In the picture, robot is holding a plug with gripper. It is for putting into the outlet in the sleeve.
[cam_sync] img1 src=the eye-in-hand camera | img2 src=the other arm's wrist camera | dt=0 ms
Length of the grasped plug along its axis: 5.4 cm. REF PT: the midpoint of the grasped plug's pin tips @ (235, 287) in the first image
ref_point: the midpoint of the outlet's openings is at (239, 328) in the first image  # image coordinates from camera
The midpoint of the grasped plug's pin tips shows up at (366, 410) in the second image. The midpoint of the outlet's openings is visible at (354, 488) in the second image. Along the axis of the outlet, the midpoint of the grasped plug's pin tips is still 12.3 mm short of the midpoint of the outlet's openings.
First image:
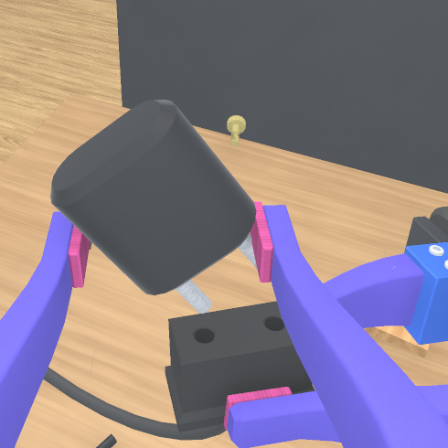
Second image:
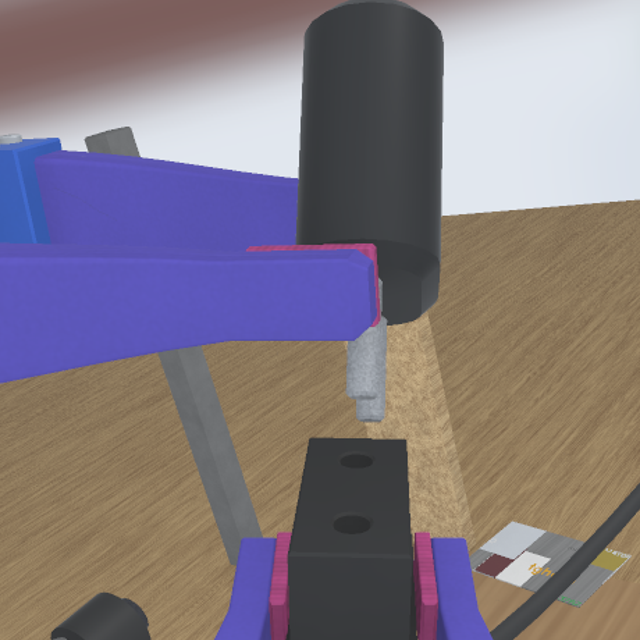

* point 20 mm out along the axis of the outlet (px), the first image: (240, 267)
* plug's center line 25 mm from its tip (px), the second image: (371, 241)
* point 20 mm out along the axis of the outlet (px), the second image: (354, 360)
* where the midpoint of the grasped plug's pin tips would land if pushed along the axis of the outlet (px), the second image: (365, 486)
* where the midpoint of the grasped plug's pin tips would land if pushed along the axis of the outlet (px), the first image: (235, 324)
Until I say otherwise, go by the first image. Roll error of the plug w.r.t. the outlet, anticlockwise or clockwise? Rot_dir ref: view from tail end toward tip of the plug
clockwise
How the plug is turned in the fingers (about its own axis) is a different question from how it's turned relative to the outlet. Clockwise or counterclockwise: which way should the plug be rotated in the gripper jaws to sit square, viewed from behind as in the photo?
Clockwise
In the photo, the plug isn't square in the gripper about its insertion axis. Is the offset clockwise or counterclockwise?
Counterclockwise
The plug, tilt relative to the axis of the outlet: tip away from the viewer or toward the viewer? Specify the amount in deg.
11 deg away
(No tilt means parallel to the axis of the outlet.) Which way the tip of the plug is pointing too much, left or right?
It points too much to the right.
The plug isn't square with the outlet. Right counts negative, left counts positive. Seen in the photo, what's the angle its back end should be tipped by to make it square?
-32°
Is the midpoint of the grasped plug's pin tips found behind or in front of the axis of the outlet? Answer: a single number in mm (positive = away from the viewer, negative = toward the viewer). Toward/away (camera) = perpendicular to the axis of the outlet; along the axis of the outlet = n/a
1
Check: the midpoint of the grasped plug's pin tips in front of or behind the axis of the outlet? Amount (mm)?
1 mm behind
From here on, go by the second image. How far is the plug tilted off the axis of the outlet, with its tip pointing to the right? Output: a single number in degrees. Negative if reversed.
-1
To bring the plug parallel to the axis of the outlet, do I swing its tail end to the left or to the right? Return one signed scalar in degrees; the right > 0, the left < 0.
-1
